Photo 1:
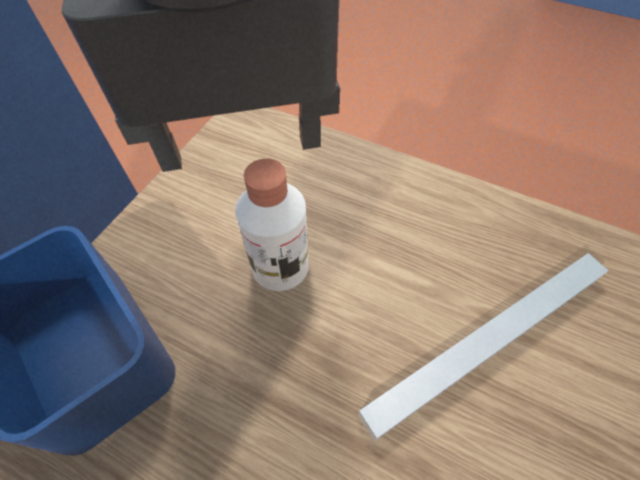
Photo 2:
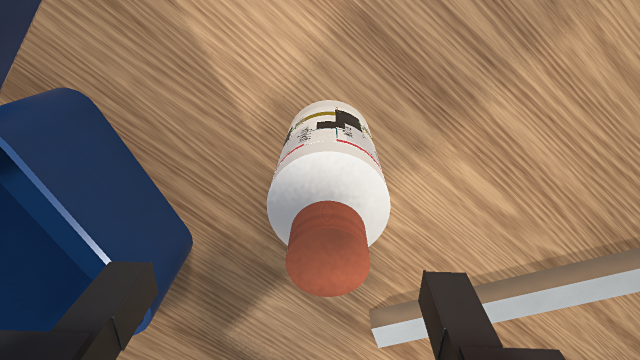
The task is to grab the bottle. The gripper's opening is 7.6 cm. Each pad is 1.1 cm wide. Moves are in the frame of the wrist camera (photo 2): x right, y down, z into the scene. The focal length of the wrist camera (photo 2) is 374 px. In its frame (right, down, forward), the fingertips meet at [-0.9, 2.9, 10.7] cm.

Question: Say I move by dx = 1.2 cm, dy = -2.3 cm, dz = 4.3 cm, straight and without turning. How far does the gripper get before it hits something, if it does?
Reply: All the way
